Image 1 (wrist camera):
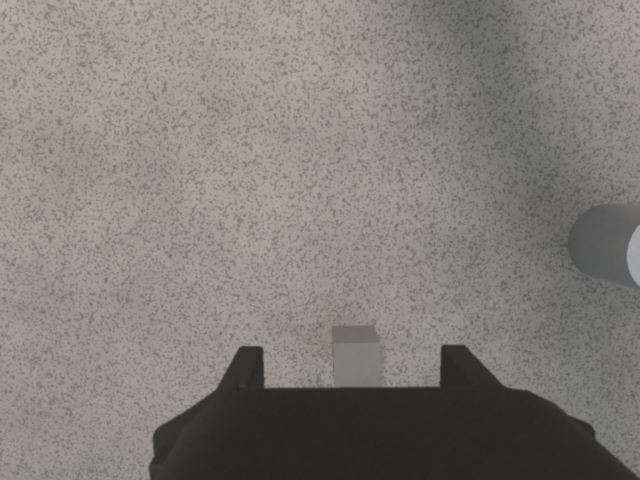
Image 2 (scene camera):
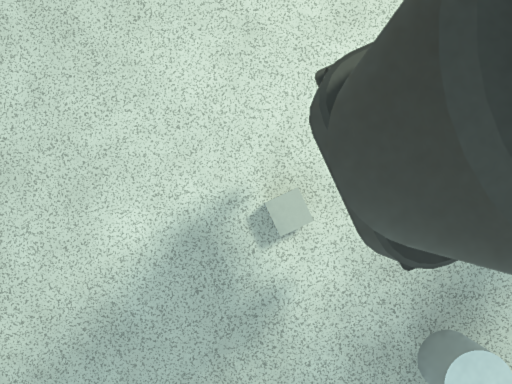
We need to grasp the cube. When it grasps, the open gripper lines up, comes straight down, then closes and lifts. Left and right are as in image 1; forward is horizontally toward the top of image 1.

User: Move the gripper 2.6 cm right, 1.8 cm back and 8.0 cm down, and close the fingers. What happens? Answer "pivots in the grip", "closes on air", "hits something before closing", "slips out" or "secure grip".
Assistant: closes on air

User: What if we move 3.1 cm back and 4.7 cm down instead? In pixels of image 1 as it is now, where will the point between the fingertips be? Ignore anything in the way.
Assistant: (343, 384)

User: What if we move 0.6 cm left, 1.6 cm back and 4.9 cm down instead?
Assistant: (331, 352)

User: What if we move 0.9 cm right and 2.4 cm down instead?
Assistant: (367, 344)

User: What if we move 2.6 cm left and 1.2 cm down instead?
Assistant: (283, 357)

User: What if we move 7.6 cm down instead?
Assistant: (340, 306)

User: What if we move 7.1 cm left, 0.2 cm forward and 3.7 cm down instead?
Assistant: (193, 327)

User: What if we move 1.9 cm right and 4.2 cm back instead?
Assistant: (402, 478)
